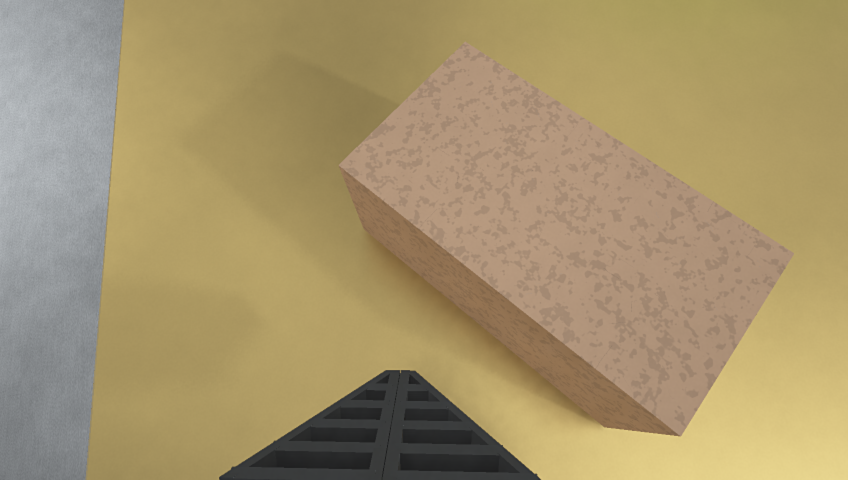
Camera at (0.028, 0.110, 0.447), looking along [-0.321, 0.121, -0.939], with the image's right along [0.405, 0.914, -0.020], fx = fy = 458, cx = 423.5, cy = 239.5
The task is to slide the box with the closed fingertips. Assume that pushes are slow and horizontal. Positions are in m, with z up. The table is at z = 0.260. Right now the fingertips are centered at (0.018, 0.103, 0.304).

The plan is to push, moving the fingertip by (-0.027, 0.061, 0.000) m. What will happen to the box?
It slides along with almost no turn.

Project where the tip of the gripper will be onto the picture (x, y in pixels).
(537, 228)
